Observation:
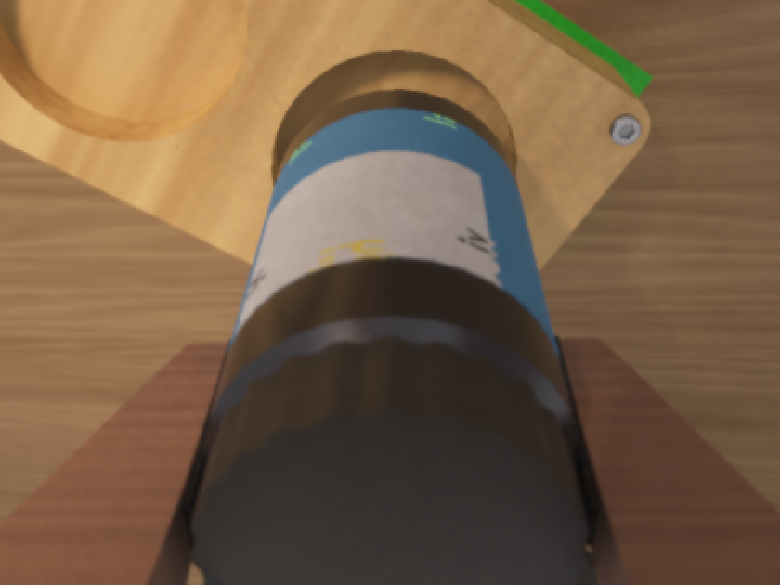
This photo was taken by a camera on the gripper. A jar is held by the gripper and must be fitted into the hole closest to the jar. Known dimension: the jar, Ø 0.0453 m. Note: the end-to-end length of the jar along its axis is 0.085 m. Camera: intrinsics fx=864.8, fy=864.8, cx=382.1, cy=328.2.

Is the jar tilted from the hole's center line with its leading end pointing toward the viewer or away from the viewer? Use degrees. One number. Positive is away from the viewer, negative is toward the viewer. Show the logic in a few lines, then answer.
If it were straight, the jar would be seen about 26° from end-on
It's seen about 27° from end-on
Its tail end leans 27 - 26 = 1° away from the viewer, so its leading end points toward the viewer
Answer: -1
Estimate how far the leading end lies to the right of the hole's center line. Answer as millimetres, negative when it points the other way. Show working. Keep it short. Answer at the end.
Leading end at (396, 202), hole at (394, 173)
Gap along the axis ≈ 10.1 mm
Pushed straight in, it lands at (394, 179)
Its miss has a component of 0.5 px to the left
Scale that way ≈ 5.07 px/mm
Offset = 0.5 / 5.07 = 0.1 mm
Answer: -0.1
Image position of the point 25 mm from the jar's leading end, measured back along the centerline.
(394, 272)
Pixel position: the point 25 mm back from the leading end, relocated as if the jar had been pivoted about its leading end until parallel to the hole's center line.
(401, 270)
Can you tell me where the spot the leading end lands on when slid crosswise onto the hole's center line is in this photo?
(396, 196)
